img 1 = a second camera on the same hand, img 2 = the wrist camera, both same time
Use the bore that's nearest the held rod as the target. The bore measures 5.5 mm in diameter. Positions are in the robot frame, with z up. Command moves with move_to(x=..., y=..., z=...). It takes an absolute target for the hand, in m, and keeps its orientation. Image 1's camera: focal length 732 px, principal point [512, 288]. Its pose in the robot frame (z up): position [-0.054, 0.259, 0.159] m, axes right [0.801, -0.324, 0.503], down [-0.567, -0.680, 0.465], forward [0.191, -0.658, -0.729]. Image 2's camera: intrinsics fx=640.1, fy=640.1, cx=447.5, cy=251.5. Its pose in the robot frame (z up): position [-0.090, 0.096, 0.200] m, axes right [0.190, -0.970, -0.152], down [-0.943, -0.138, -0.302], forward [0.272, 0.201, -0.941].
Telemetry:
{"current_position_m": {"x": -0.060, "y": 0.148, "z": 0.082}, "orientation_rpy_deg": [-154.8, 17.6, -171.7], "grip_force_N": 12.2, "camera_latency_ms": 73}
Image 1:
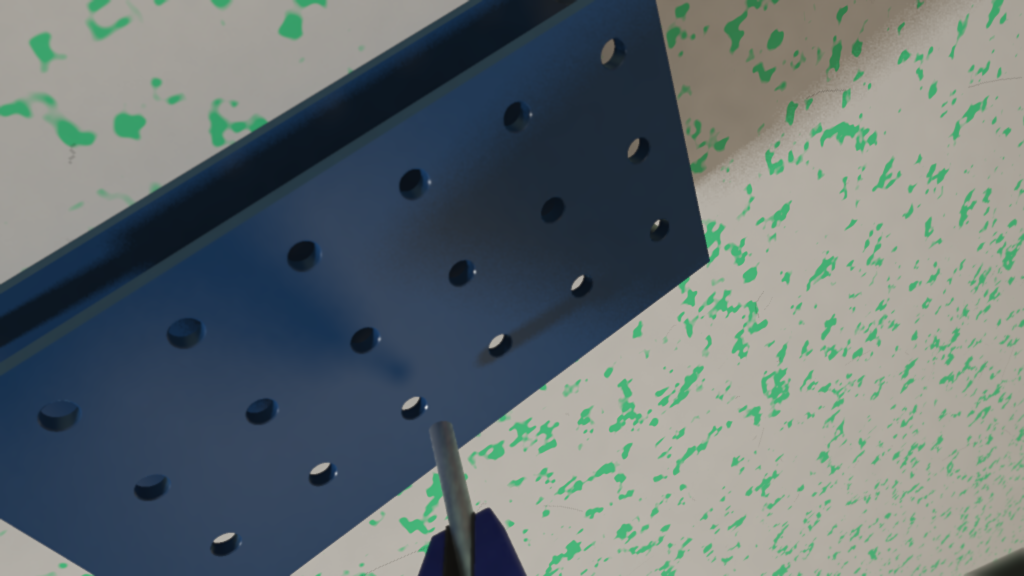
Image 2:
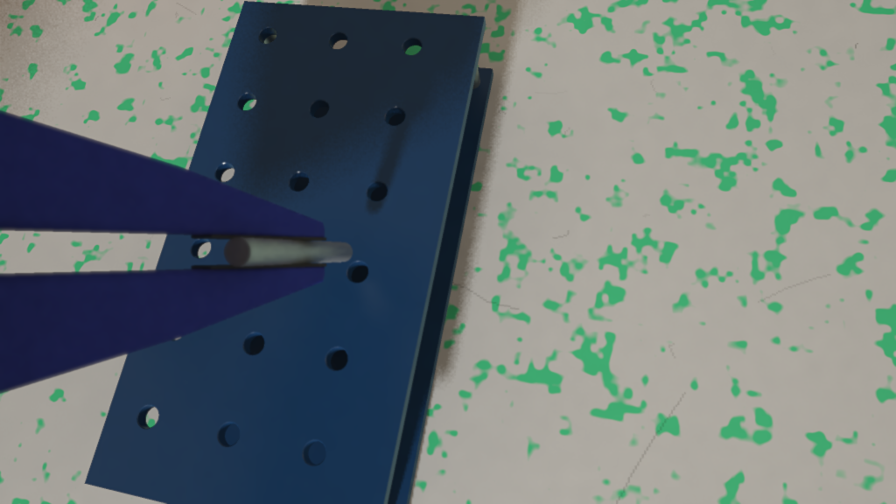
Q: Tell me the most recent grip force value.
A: 12.2 N

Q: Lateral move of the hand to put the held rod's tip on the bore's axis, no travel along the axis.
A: move_to(x=-0.062, y=0.147, z=0.082)
